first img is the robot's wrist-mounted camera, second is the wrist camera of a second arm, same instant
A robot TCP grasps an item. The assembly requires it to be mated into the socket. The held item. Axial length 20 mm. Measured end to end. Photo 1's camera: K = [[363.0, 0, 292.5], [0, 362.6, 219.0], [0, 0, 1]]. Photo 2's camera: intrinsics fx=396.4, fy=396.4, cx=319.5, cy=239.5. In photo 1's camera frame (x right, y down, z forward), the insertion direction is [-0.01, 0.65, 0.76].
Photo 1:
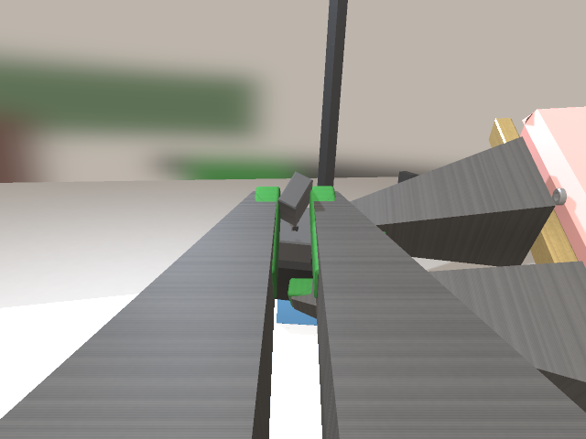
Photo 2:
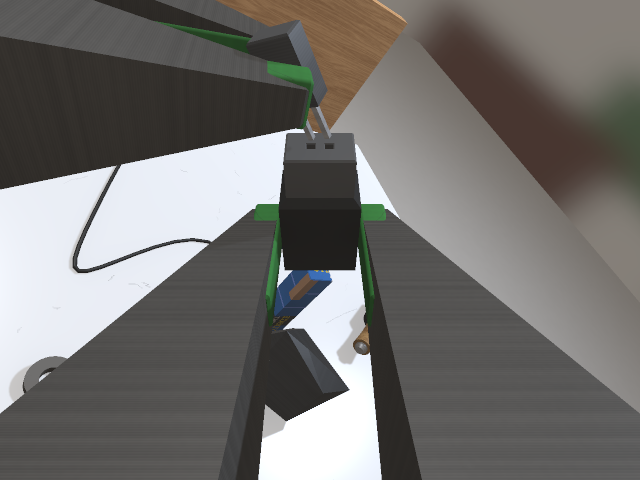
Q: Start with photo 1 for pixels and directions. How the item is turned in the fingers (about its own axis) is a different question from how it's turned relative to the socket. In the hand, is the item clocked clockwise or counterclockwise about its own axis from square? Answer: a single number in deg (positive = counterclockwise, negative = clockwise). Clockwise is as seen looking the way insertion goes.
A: -29

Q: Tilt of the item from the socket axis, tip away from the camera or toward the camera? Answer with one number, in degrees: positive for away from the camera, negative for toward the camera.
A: 21

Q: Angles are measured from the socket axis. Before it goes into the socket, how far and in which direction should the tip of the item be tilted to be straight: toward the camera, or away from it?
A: 21° toward the camera

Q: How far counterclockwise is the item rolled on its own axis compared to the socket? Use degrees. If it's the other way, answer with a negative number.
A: -22

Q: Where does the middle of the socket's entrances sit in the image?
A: [296, 223]

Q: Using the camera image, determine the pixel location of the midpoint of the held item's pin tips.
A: [295, 219]

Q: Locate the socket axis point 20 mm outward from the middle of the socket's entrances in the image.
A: [297, 168]

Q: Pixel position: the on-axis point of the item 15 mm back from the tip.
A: [295, 198]

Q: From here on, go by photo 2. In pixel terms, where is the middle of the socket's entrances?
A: [319, 145]

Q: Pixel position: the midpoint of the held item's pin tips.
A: [319, 137]

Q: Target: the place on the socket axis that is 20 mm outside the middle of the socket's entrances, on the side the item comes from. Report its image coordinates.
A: [319, 33]

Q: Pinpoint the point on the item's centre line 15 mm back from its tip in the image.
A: [286, 63]

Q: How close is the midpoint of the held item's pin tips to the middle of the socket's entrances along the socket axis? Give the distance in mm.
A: 2 mm

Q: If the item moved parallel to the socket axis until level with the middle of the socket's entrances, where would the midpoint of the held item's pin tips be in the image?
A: [319, 145]

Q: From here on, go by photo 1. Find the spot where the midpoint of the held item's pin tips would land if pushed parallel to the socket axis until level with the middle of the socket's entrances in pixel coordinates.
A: [295, 223]
